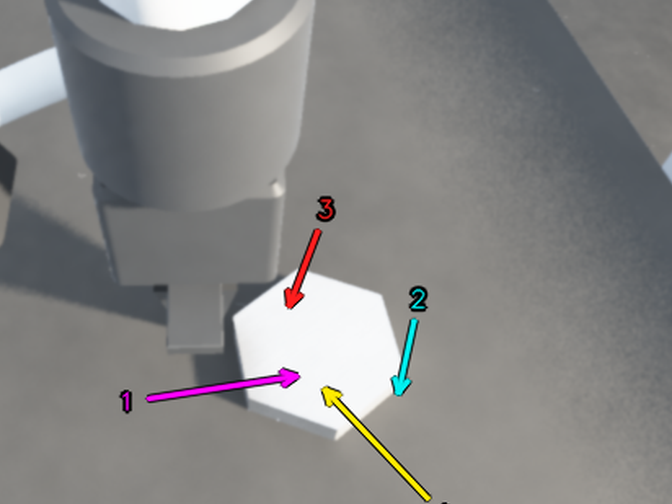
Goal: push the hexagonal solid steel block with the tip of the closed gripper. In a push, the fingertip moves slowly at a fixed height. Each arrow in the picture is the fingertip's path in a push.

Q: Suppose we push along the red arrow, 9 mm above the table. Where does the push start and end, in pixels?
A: From [317, 231] to [289, 305]

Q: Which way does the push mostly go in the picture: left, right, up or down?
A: down

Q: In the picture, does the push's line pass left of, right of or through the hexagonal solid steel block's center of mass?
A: Left of it

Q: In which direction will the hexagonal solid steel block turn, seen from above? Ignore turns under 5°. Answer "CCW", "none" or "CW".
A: CCW
